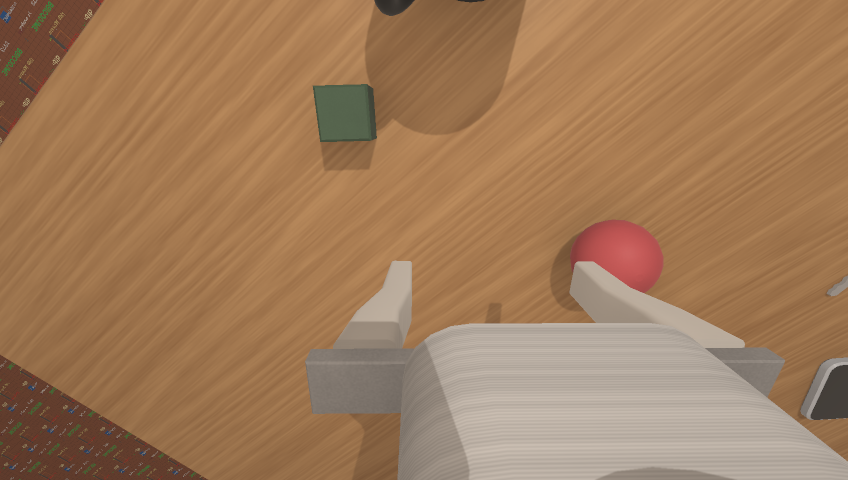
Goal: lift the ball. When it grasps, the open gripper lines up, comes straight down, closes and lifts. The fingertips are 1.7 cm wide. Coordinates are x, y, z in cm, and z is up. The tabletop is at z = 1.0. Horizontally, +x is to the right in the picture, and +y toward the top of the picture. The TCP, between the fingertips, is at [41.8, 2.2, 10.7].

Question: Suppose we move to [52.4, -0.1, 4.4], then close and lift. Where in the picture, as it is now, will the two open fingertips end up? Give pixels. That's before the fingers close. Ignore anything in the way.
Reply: [572, 264] and [680, 265]

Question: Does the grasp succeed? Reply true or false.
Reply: true
